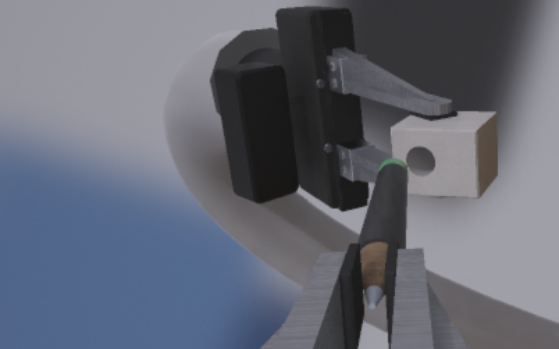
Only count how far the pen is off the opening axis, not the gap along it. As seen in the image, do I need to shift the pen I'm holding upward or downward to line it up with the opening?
downward
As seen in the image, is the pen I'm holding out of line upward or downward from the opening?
upward
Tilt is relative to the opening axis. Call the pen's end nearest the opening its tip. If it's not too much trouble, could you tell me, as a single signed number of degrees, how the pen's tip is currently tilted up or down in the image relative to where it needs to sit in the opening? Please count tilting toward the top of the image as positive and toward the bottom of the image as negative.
-8°
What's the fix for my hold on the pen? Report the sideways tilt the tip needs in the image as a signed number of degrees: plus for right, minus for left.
20°
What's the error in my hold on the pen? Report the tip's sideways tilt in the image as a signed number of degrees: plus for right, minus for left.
-20°
